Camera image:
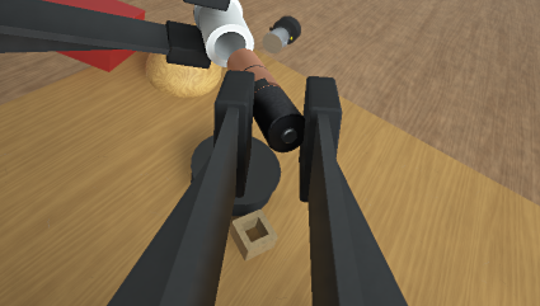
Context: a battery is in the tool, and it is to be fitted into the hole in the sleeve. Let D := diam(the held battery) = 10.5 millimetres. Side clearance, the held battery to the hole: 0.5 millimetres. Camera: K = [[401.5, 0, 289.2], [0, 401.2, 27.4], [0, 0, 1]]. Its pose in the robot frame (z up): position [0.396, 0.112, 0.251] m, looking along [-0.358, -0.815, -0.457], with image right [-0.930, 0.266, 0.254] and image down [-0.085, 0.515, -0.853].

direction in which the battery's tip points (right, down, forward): [-0.35, -0.30, 0.89]
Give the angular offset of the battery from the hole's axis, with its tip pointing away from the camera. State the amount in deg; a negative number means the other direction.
5
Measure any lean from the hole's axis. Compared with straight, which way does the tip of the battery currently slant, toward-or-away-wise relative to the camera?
Away from the camera
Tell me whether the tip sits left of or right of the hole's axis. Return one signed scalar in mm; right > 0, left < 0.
2
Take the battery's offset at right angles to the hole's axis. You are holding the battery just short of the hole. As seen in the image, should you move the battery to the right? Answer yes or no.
No
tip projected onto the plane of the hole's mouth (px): (235, 45)
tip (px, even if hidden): (242, 62)
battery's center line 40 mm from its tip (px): (282, 125)
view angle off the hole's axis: 28°
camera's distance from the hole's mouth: 14.5 cm
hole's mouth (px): (230, 46)
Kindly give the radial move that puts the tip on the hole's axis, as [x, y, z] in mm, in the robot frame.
[1.8, 0.0, -0.4]
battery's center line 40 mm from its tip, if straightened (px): (273, 141)
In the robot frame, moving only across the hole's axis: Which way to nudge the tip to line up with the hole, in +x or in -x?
+x
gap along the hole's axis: 13 mm
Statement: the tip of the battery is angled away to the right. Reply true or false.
false
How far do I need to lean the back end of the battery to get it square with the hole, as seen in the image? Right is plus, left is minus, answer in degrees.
-5°
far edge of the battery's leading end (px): (247, 75)
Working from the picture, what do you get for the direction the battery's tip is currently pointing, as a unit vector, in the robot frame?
[0.03, -0.97, -0.24]
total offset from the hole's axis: 2 mm
